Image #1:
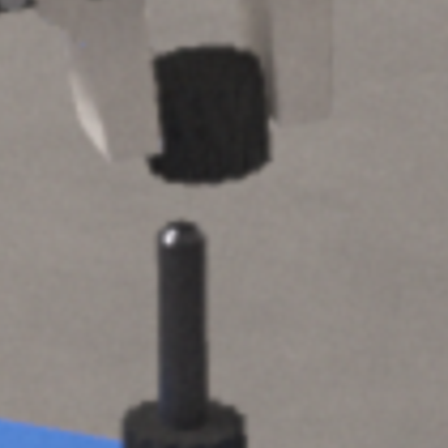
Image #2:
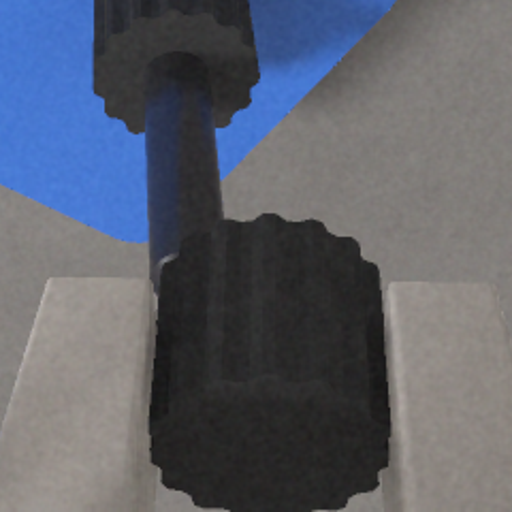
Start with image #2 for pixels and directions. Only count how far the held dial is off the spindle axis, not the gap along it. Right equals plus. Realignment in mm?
-6.9 mm
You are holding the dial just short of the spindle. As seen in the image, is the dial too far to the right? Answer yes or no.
Yes
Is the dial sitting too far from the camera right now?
No
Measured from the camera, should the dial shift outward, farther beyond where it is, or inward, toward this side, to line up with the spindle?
Outward
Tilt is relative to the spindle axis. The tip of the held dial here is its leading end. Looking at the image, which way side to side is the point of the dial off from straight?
Right
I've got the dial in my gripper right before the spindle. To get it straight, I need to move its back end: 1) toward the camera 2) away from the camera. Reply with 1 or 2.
1
